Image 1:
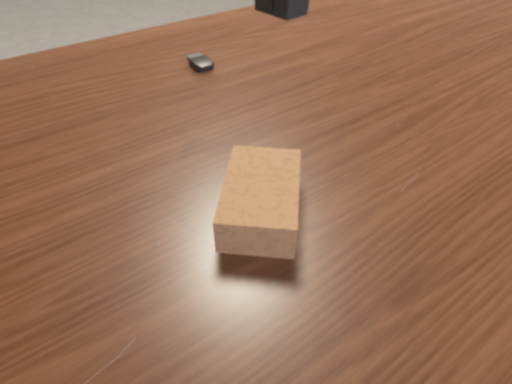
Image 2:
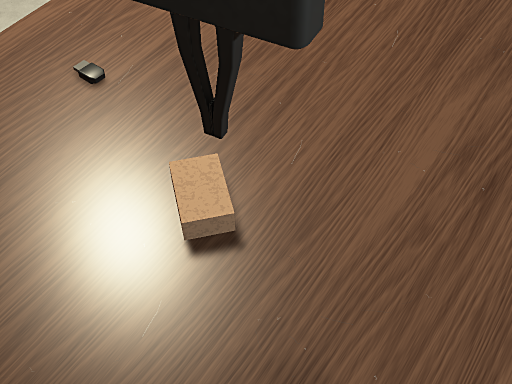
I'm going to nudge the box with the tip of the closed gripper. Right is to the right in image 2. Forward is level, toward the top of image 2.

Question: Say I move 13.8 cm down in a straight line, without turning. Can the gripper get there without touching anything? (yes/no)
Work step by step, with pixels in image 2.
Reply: Path of the gripper's tip: [215, 132] to [223, 238]
Height above the table: 15.4 cm to 1.6 cm
Nothing is in the way.
Answer: yes
